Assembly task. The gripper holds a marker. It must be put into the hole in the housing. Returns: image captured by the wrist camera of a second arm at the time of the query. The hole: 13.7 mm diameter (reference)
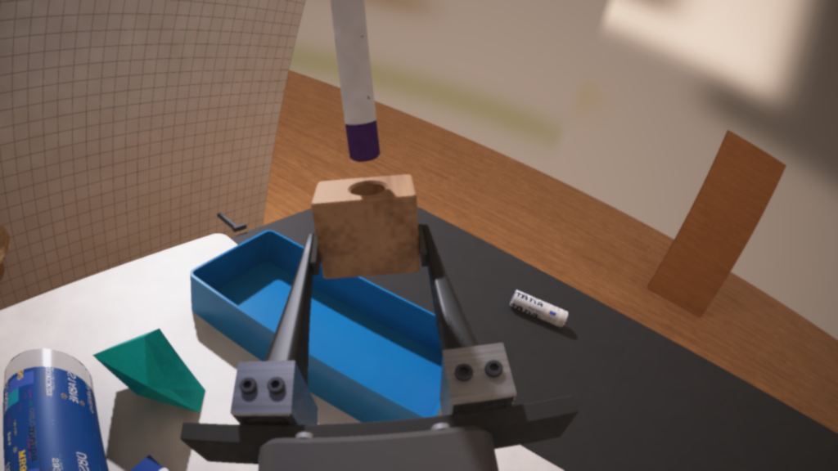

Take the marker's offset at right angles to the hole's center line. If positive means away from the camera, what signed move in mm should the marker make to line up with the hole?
-5.2 mm

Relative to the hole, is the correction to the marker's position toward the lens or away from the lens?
Toward the lens

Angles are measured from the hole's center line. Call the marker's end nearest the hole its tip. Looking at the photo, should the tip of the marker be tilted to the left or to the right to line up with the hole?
To the left.
